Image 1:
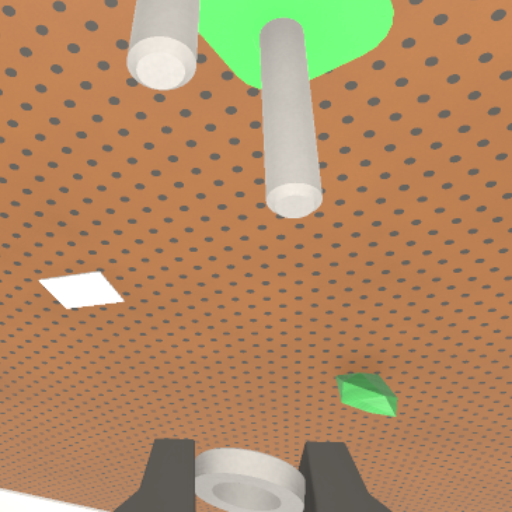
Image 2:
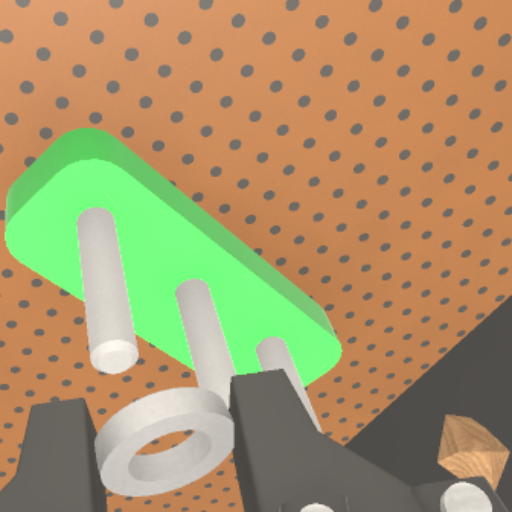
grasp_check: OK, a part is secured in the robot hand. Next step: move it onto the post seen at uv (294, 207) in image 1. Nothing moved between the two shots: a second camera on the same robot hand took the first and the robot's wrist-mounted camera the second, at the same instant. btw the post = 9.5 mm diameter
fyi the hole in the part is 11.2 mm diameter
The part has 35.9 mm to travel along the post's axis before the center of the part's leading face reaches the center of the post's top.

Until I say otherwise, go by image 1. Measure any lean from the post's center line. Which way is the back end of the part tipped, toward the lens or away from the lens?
Toward the lens

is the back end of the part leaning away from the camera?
no

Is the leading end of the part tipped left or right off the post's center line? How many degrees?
Right, 7.9°

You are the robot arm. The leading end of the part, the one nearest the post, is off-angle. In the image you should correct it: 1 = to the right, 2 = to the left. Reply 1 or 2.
2

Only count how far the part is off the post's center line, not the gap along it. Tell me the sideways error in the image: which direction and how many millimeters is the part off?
Left, 9.3 mm

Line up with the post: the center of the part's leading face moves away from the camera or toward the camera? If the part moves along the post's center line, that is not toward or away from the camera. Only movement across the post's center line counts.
Toward

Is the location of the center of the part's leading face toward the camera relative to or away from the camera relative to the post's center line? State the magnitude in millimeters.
Away, 24.7 mm
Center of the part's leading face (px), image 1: [249, 471]
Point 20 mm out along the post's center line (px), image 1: [302, 314]
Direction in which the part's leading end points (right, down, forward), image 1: [0.21, -0.69, 0.69]
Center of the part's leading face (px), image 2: [160, 430]
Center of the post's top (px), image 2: [115, 362]
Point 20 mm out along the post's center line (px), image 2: [127, 449]
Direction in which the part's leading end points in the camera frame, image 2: [-0.30, -0.66, 0.69]
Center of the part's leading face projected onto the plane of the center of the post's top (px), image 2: [127, 257]
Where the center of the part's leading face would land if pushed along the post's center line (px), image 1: [246, 281]
